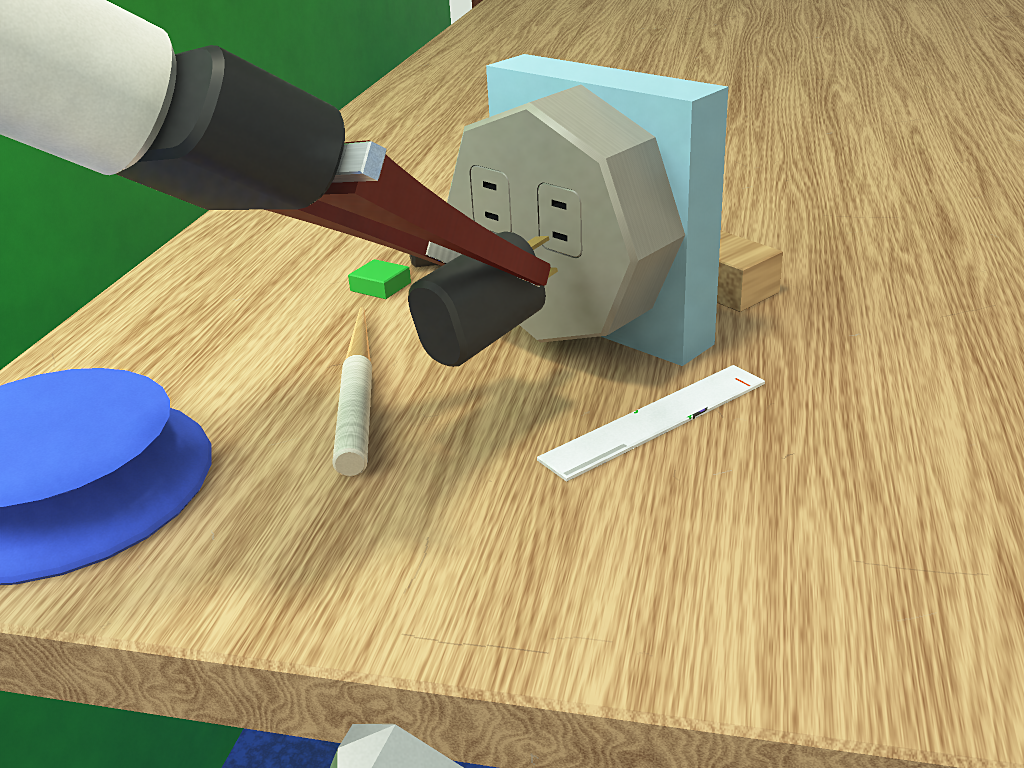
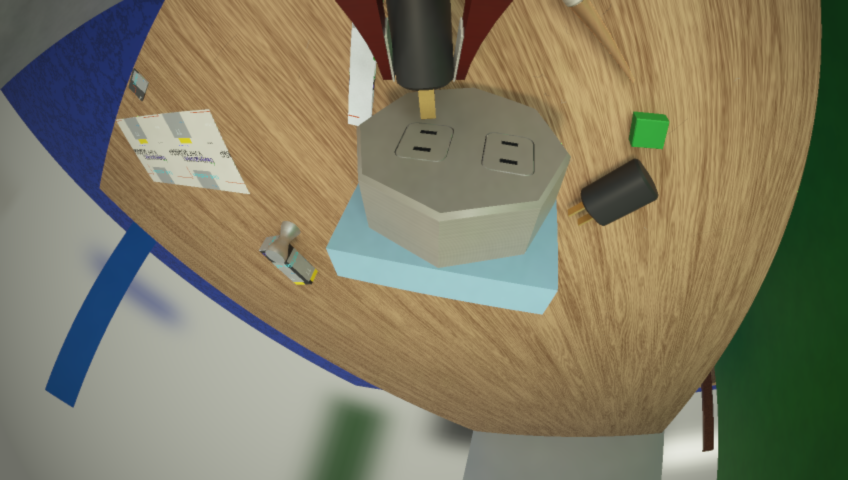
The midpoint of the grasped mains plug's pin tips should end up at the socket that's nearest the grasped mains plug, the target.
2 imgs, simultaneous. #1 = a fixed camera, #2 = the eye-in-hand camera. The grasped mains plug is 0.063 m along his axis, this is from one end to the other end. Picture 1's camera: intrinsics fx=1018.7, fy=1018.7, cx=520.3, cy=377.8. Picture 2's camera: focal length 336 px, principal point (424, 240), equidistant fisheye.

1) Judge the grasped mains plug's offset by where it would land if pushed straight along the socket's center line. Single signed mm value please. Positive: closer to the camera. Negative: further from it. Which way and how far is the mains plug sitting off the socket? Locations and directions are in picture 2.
-10.1

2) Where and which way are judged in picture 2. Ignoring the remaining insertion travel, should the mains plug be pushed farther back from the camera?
No.
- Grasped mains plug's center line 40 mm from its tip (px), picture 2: (420, 23)
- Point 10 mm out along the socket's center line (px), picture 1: (541, 228)
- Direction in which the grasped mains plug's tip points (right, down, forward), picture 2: [0.08, 0.65, 0.75]
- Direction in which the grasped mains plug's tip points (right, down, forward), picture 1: [0.62, -0.47, 0.63]

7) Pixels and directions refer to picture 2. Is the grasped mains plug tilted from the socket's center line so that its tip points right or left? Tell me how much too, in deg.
Right, 3.1 deg

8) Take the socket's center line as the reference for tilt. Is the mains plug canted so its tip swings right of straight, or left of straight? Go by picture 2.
Right

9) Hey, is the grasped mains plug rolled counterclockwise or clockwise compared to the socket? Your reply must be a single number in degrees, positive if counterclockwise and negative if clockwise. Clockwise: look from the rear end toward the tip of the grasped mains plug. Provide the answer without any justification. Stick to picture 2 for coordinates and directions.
13.3

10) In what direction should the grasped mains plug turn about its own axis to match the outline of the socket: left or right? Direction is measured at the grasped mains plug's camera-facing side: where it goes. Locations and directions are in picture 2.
Left

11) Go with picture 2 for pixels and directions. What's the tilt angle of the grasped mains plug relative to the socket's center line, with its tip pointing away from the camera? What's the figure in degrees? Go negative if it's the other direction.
-3.8
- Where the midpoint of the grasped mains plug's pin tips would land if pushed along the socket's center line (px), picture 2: (428, 127)
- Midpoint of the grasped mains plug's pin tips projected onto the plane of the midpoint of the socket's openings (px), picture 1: (562, 246)
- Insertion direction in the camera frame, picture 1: [0.67, -0.40, 0.62]
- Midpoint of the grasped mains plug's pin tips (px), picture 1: (547, 253)
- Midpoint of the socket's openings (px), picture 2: (425, 140)

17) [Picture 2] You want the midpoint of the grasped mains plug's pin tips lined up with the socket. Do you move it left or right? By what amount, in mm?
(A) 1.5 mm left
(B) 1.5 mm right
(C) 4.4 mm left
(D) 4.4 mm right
A

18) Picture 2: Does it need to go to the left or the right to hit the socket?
left
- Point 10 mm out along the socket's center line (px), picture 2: (424, 121)
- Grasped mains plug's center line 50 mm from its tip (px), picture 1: (460, 309)
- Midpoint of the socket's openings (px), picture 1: (559, 220)
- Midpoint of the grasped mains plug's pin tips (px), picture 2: (428, 111)

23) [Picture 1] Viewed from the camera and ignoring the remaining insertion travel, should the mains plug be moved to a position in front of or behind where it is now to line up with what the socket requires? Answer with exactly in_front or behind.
in_front

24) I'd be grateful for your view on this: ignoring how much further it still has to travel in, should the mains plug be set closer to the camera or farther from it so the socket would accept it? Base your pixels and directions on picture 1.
closer

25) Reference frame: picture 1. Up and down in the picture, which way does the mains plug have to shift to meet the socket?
Up
